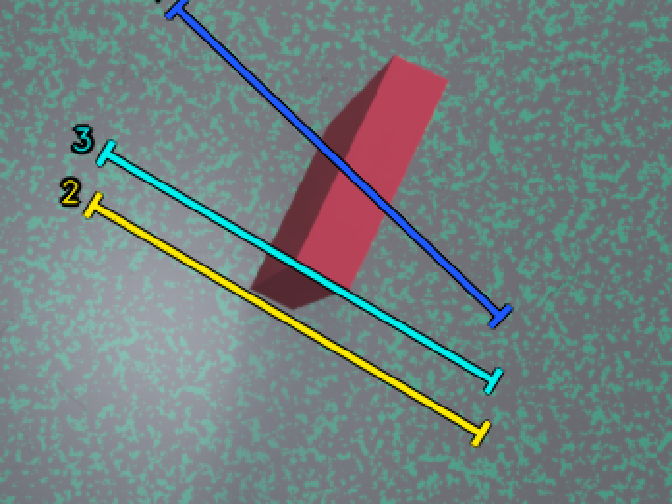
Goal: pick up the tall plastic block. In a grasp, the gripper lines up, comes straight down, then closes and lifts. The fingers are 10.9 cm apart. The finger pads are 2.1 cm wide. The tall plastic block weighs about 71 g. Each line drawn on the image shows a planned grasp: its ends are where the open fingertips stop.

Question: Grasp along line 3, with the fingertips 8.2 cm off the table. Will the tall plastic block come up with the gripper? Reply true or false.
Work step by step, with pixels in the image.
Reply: Open fingertips: (105, 153) and (493, 381)
Way in: clear.
The fingers overlap it by 2.2 cm from their tips.
Width at the pads: 1.5 cm
Once gripped, the pads press on it head-on.
Weight: about 71 g
Center of mass: (338, 196), 2.3 cm horizontally from the middle of where it's gripped
The pads can hold that.
Answer: true
